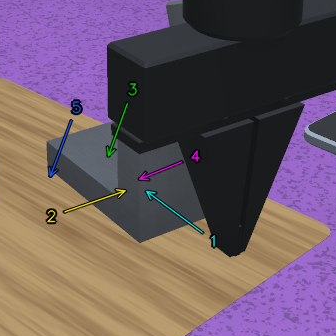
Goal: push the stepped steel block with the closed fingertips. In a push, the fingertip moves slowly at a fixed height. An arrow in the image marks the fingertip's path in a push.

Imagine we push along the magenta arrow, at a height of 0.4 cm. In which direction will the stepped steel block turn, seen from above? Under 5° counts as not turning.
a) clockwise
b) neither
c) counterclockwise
c
